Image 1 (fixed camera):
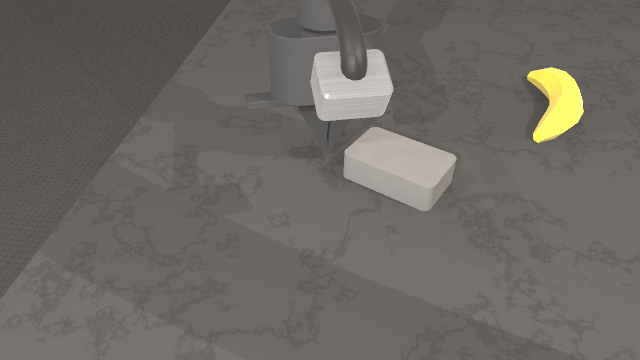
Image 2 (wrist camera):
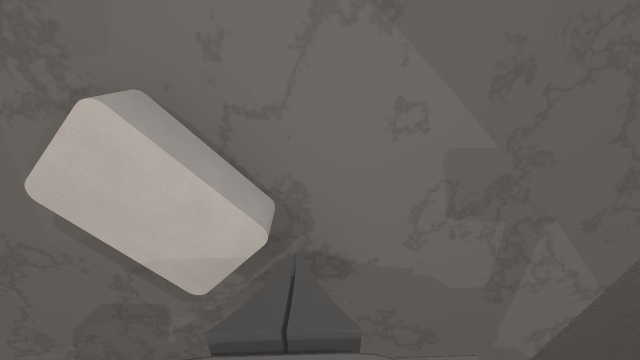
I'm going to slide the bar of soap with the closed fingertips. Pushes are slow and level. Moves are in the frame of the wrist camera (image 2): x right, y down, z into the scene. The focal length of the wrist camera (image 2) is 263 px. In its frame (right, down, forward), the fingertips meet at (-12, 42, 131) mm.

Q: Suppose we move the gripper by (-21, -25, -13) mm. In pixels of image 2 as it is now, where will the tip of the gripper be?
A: (247, 217)

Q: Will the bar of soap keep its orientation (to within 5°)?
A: No.
